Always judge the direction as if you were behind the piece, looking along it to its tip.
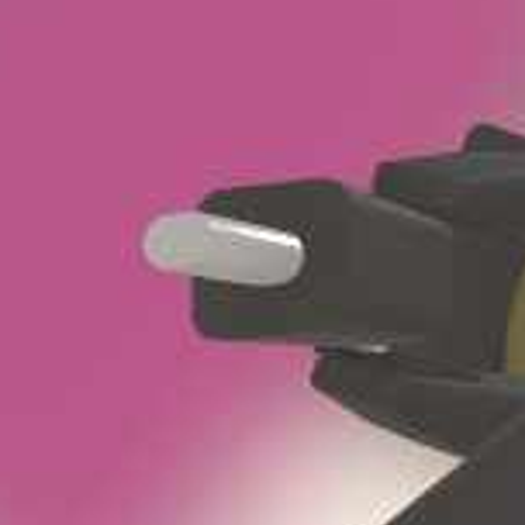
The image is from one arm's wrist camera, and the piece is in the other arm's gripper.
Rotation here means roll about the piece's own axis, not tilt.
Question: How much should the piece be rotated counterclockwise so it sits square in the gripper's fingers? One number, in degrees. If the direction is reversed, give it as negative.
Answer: 18.5
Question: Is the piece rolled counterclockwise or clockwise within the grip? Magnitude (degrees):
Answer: Clockwise, 18.5°
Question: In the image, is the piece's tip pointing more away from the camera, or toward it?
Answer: Toward
